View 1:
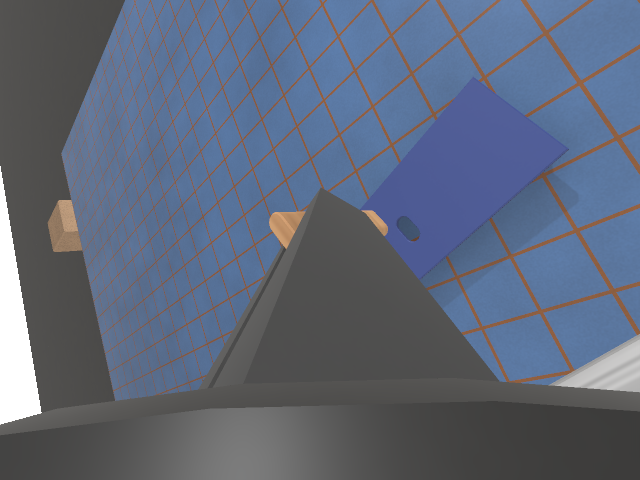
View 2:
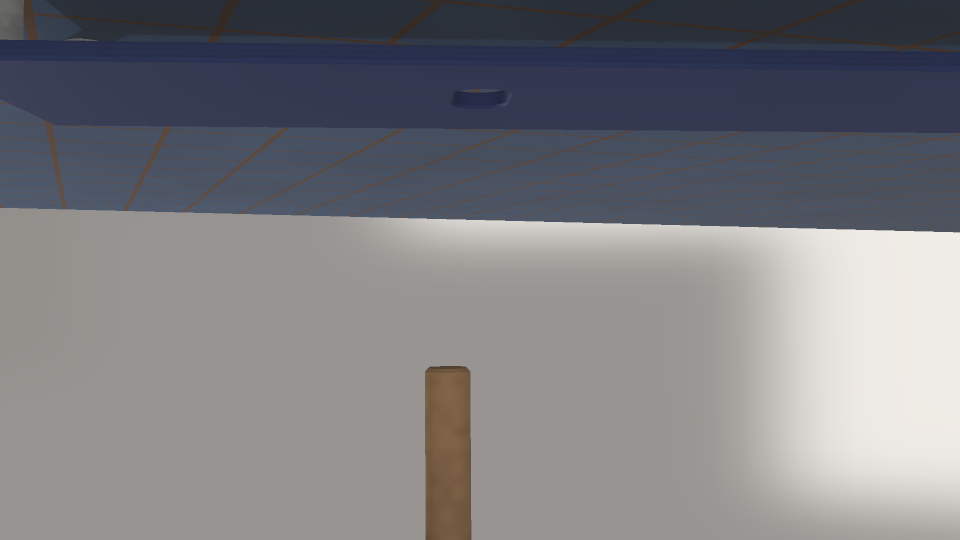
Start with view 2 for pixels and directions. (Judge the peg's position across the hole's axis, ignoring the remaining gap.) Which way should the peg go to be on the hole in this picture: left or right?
right

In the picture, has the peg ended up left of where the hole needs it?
Yes

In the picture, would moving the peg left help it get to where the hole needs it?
No

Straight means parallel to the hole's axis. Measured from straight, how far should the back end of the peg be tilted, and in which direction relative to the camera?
2°, away from the camera

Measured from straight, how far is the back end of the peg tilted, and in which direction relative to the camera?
2°, toward the camera
